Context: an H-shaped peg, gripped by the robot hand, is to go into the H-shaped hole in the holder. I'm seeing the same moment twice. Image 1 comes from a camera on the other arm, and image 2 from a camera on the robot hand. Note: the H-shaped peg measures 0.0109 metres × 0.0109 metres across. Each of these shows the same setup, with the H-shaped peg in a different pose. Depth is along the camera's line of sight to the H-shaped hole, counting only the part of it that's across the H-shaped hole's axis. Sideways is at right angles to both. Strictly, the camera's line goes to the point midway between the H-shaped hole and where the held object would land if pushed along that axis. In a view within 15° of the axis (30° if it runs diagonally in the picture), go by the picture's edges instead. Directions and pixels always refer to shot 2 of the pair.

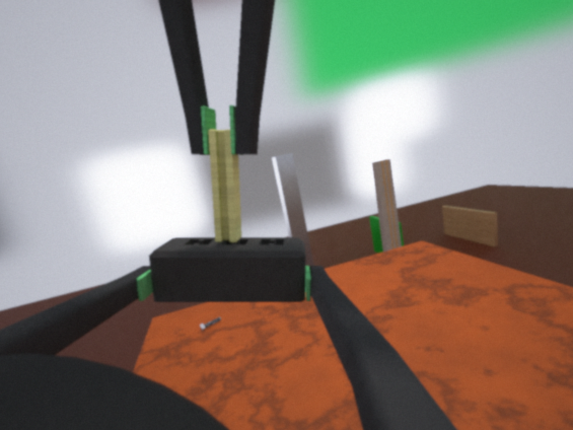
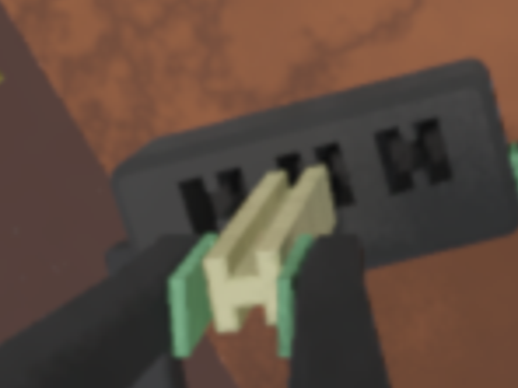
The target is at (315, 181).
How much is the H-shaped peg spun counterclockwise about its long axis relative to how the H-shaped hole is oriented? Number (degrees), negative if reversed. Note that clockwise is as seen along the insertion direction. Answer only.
-6
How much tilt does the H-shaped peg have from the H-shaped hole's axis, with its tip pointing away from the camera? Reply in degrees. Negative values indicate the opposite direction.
0
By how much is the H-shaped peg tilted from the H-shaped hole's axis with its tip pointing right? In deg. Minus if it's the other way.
0
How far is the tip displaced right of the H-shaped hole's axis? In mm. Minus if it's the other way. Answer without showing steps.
-0.7
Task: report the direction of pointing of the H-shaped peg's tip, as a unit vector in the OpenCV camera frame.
[0.01, -0.21, 0.98]

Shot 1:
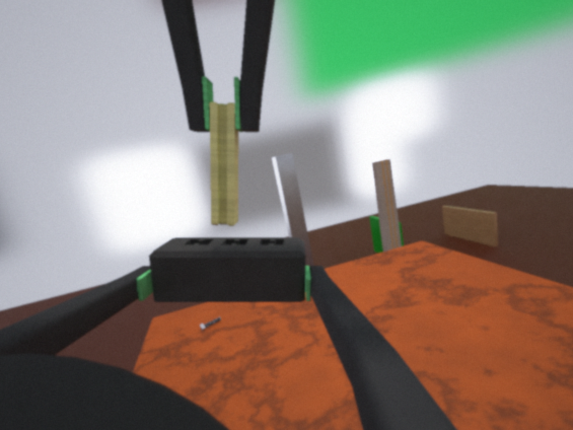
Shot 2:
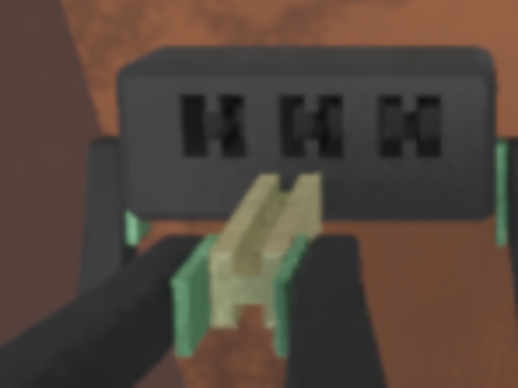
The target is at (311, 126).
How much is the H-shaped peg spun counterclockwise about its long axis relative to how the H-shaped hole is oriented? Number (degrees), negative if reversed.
0
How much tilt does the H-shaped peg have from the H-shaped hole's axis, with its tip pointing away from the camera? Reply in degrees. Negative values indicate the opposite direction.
3
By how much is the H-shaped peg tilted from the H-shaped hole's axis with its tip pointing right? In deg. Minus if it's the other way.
-1
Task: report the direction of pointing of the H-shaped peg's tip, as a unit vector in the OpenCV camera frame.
[-0.03, -0.19, 0.98]

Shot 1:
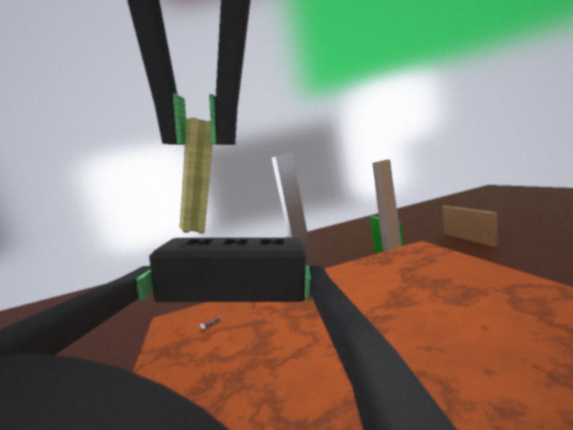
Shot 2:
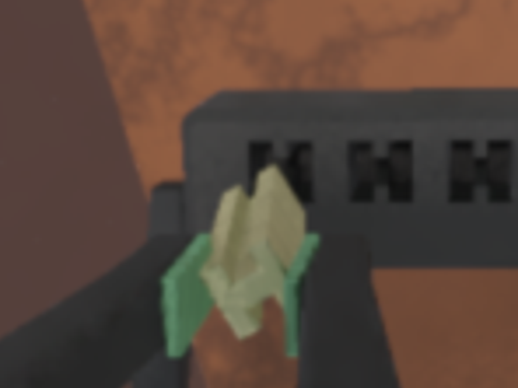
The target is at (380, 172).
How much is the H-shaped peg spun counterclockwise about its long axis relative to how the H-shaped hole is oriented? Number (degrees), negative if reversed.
29
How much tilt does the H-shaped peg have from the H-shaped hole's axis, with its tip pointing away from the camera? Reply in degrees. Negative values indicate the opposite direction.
5
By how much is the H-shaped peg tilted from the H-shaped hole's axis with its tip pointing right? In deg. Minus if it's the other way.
-7
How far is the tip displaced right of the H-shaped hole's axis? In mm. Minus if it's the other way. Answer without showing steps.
-16.8
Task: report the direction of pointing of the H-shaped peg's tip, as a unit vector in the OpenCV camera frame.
[-0.14, -0.18, 0.97]

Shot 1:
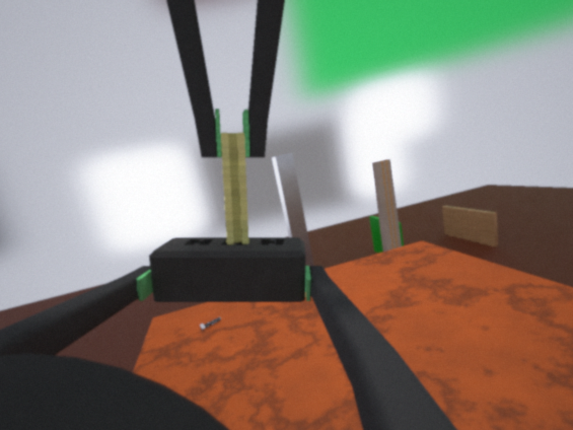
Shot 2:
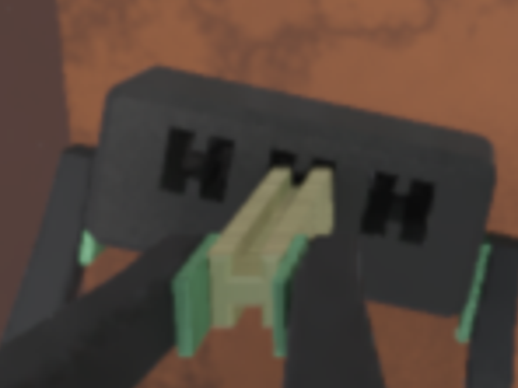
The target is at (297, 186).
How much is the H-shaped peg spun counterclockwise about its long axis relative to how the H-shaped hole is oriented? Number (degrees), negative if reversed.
13
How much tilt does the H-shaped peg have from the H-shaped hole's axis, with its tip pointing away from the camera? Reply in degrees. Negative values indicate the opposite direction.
0
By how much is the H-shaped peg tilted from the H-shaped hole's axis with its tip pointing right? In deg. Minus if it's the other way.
0
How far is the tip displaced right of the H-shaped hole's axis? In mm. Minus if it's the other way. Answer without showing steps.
1.9
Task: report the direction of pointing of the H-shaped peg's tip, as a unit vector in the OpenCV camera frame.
[0.02, -0.20, 0.98]
